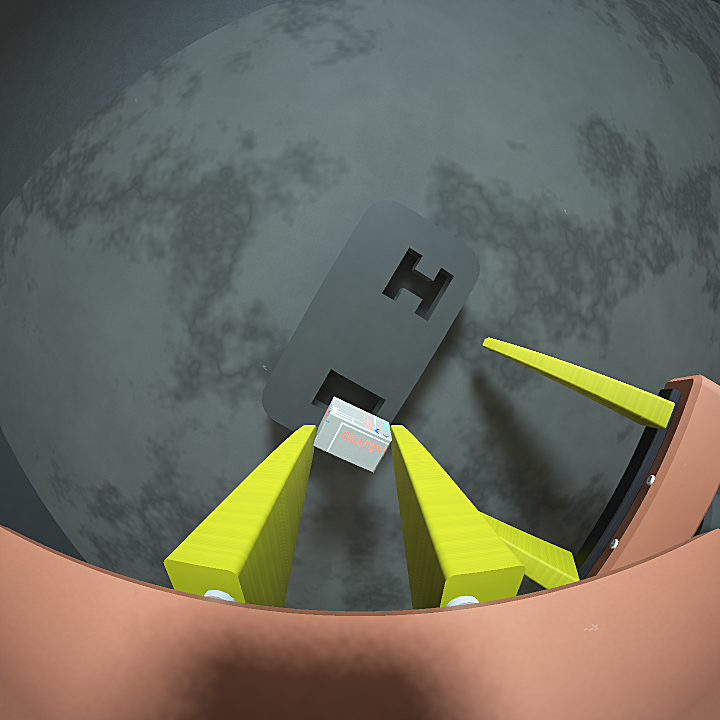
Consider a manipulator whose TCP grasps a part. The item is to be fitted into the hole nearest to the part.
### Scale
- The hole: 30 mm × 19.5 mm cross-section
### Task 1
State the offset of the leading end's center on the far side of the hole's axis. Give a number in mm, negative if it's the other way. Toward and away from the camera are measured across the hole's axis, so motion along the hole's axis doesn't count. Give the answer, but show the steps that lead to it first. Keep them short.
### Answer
Leading end at [353, 424], hole at [348, 402]
Gap along the axis ≈ 12.9 mm
Pushed straight in, it lands at [352, 415]
Its miss has a component of 13.4 px away from the camera
Scale that way ≈ 1.98 px/mm
Offset = 13.4 / 1.98 = 6.8 mm
So: 6.8
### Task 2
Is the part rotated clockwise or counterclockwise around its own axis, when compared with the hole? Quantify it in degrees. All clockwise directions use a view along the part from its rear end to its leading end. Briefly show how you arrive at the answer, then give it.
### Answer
Across its leading end, its midline runs from [327, 412] to [378, 436]
Matched to the hole, that would run from [328, 410] to [378, 437]
So it's rolled about 4° counterclockwise
So: 4° counterclockwise
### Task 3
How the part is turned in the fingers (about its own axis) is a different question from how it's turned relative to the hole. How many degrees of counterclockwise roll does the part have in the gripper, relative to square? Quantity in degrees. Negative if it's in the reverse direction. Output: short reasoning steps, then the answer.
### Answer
Across its leading end, its midline runs from [327, 412] to [378, 436]
Square in the fingers, that would run from [324, 424] to [382, 424]
So it's rolled about 27° clockwise
So: -27
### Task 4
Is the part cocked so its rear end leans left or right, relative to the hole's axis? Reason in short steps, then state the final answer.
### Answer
Leading end at [353, 424]
20 mm back along its center line: [352, 443]
If it were straight, that would be at [354, 442]
The difference has a component of 1.9 px left
At about 2.55 px/mm, that's 1.9 / 2.55 = 0.7 mm
Its rear end leans asin(0.7 / 20) = 2° that way, so its leading end points right
So: left
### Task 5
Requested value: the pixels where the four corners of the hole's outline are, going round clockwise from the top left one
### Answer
[330, 369], [385, 400], [365, 433], [310, 403]
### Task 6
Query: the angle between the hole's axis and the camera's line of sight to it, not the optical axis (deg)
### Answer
17
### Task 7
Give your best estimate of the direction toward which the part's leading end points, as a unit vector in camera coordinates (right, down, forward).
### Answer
[0.00, -0.19, 0.98]
